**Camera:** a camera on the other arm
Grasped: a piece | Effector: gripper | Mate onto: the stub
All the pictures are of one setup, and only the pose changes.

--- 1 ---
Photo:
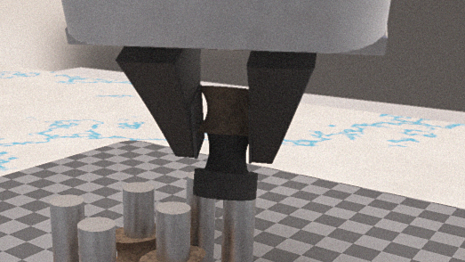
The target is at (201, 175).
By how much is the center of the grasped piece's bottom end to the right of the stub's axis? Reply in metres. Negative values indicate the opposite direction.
0.009
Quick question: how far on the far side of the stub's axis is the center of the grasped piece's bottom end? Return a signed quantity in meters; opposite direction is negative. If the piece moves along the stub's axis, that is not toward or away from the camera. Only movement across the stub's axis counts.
-0.033

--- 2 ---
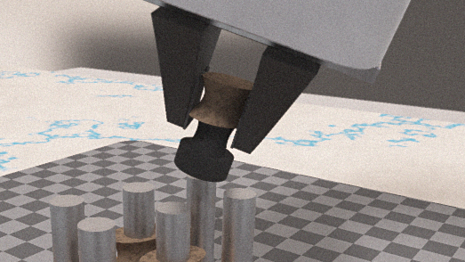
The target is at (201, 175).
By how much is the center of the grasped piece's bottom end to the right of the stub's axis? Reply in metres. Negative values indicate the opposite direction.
-0.001
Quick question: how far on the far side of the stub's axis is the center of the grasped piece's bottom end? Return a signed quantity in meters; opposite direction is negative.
-0.003

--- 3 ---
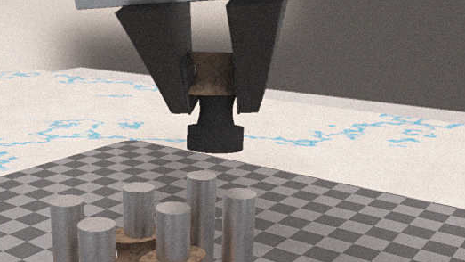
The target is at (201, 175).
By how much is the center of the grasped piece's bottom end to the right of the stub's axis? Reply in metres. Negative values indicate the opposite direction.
0.005
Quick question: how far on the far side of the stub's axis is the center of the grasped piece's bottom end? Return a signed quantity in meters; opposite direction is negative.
-0.001

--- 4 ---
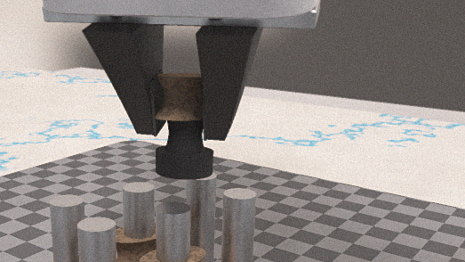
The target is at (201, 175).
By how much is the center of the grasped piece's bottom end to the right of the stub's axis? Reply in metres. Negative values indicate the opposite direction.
-0.007
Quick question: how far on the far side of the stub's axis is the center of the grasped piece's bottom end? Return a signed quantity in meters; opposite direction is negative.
-0.009

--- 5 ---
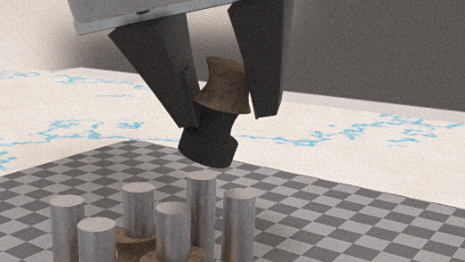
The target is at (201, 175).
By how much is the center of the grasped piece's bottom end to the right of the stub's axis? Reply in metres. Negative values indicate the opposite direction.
0.001
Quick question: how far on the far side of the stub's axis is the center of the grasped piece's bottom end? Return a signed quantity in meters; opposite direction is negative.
-0.002

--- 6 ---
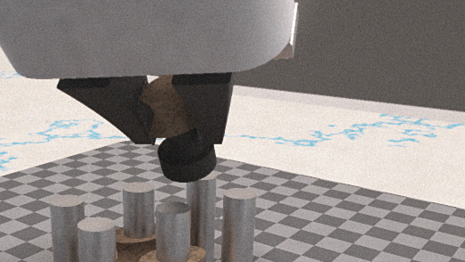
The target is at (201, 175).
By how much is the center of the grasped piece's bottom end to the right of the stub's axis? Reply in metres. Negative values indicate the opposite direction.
-0.005
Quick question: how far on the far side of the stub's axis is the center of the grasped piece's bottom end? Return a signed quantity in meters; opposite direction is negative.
-0.002

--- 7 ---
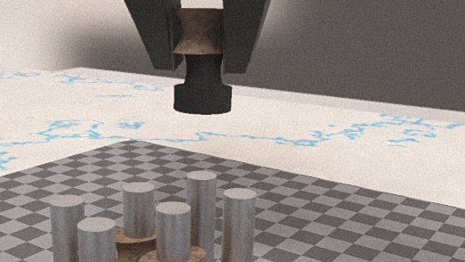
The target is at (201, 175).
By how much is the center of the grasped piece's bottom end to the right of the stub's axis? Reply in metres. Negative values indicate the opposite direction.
0.000
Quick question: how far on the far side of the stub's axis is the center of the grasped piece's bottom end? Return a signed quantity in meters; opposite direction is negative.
-0.002

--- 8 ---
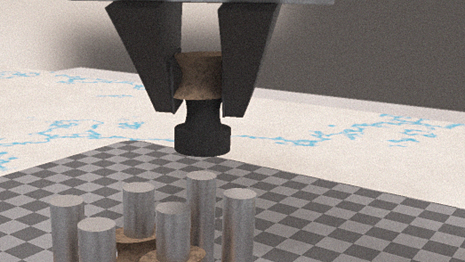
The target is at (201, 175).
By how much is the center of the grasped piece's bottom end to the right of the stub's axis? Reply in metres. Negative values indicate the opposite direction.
0.000
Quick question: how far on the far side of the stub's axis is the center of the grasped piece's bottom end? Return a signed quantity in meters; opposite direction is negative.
0.000
